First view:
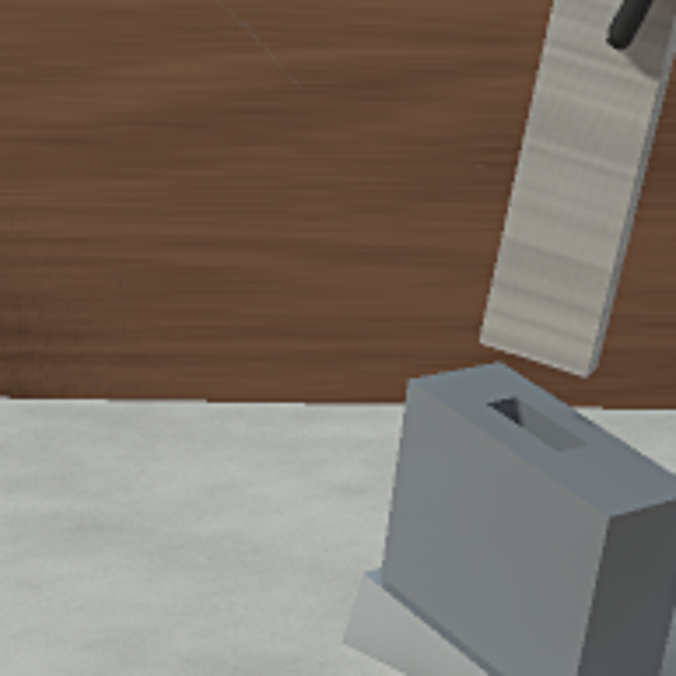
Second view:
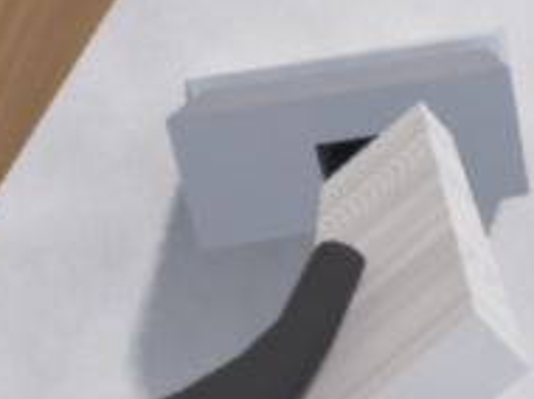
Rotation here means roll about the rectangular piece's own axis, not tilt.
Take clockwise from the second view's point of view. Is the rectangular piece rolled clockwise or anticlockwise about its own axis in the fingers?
Clockwise

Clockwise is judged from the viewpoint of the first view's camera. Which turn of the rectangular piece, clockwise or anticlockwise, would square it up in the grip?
Anticlockwise
